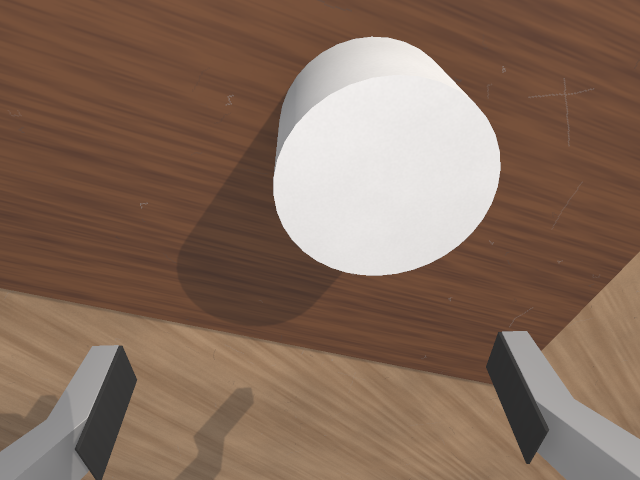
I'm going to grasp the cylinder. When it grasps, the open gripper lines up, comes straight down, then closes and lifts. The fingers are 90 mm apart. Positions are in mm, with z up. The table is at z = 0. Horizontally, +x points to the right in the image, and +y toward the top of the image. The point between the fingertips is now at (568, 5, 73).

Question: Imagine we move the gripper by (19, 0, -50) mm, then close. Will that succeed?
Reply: No.

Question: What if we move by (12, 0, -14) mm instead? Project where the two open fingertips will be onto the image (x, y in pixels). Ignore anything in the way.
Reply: (190, 319) and (515, 308)

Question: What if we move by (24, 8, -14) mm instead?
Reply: (230, 296) and (566, 285)

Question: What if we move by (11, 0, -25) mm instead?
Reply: (195, 291) and (497, 281)
